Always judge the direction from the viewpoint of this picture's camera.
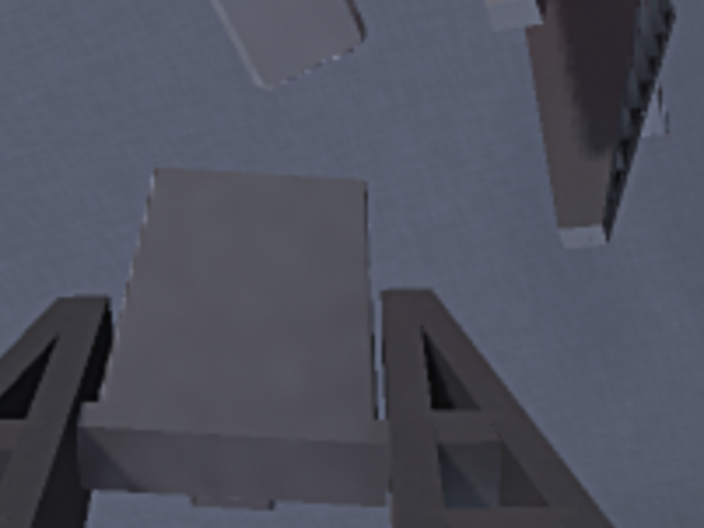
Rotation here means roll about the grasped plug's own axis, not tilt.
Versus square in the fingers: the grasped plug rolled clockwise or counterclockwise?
clockwise
